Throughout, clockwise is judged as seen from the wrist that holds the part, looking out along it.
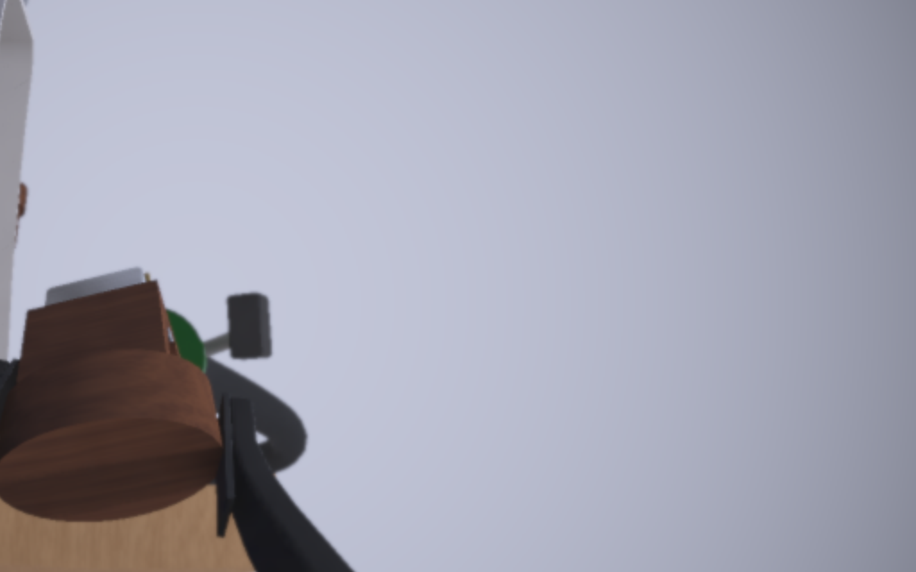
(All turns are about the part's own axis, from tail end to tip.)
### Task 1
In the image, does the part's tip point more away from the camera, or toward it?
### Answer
Away
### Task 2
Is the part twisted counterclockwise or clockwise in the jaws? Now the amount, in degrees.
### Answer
20° counterclockwise
